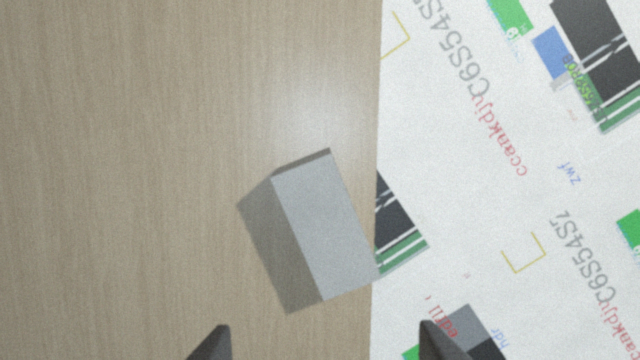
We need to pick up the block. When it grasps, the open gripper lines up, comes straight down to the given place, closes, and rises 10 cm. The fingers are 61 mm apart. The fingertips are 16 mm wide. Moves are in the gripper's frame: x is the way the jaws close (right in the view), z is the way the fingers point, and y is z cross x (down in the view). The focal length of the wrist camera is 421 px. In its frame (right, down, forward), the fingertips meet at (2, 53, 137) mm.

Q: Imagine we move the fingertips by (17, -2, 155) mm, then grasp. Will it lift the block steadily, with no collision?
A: No

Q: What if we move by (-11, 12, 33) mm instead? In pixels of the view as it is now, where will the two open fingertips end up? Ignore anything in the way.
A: (222, 325) and (371, 322)

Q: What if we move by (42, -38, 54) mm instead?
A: (347, 192) and (487, 189)

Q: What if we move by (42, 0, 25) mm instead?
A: (355, 304) and (514, 301)

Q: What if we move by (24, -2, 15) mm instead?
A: (306, 315) and (476, 311)

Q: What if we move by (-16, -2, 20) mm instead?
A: (198, 308) and (362, 304)
